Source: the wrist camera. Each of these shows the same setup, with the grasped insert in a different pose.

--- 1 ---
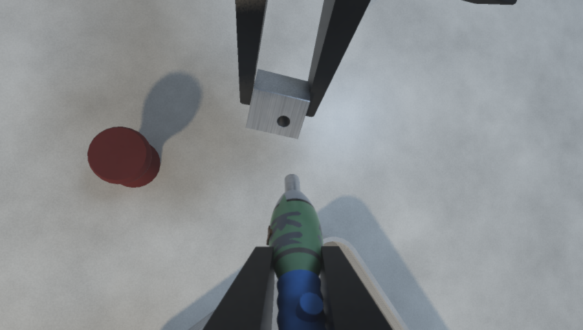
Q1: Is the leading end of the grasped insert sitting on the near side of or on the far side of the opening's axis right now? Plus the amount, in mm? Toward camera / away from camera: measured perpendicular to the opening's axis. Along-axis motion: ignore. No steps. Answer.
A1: Far side, 2.2 mm
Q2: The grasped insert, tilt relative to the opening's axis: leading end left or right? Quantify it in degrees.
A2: Left, 3°
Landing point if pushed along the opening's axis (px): [292, 127]

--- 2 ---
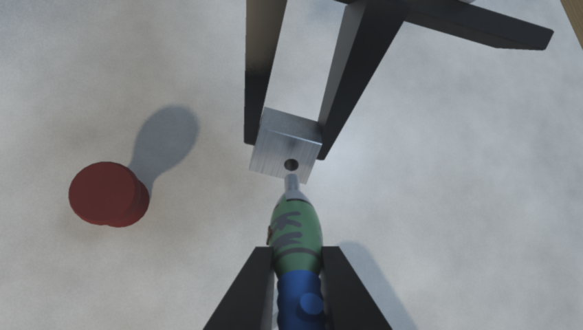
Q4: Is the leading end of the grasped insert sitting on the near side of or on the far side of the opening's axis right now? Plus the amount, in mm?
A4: Near side, 1.5 mm
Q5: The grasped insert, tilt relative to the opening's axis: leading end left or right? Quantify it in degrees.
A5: Left, 3°
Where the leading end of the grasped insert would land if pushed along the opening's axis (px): [291, 161]

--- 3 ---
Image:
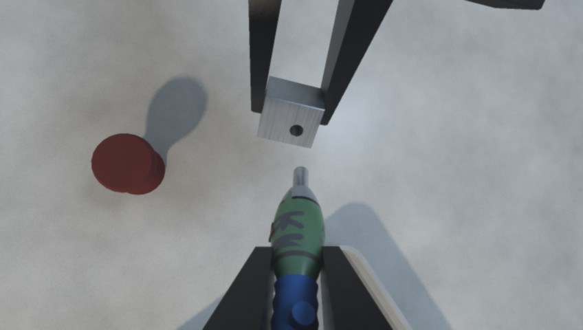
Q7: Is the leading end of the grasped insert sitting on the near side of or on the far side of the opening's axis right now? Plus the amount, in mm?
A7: Near side, 0.7 mm
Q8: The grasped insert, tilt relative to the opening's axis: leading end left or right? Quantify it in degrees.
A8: Right, 2°
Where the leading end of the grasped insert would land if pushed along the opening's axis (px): [300, 129]

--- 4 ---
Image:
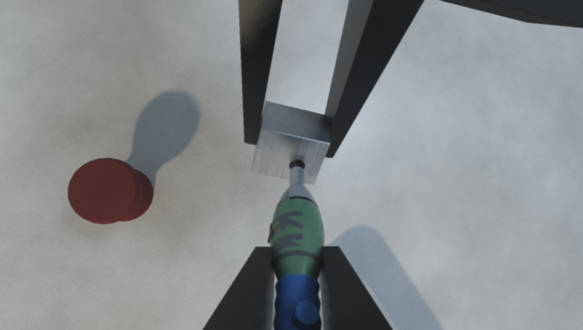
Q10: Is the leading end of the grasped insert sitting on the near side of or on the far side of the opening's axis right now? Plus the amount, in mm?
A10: 0.0 mm
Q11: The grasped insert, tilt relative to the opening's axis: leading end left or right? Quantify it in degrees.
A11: 0°
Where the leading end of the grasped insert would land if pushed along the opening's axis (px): [297, 166]

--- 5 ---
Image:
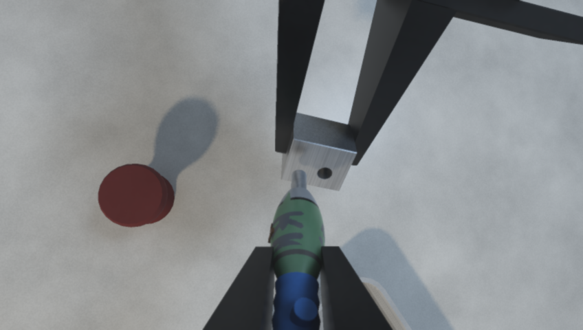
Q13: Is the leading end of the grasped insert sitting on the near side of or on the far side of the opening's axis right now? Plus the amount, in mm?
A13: Near side, 5.4 mm
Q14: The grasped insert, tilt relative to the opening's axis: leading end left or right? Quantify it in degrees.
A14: Right, 1°
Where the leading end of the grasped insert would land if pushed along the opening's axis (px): [298, 161]

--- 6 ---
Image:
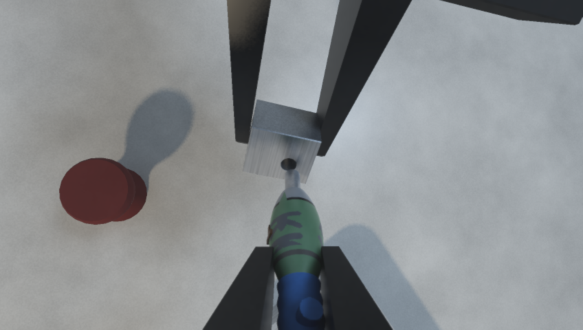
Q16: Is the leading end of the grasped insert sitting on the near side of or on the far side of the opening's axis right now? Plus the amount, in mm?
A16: Far side, 1.6 mm
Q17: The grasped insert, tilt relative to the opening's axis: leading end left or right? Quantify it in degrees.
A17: Left, 2°
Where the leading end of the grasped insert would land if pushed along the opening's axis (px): [292, 169]

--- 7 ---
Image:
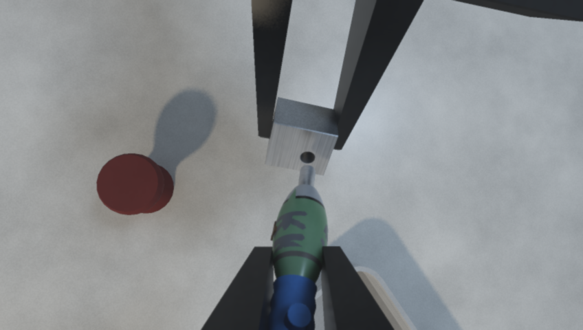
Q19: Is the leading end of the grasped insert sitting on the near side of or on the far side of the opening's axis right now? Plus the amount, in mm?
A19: Near side, 3.0 mm
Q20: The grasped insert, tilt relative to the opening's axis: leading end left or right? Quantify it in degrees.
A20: Right, 4°
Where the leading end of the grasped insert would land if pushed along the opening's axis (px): [307, 149]

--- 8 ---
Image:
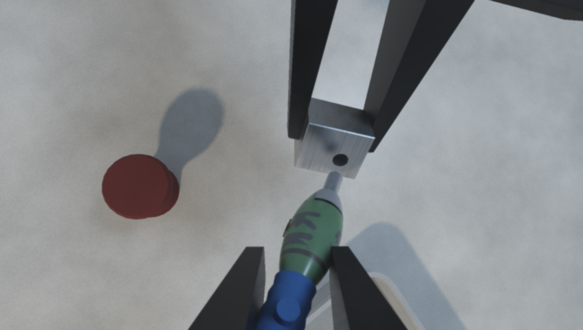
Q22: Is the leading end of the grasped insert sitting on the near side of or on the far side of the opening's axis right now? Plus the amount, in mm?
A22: Far side, 0.4 mm
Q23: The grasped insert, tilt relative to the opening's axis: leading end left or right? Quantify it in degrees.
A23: Right, 18°
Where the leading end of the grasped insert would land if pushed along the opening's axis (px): [333, 162]
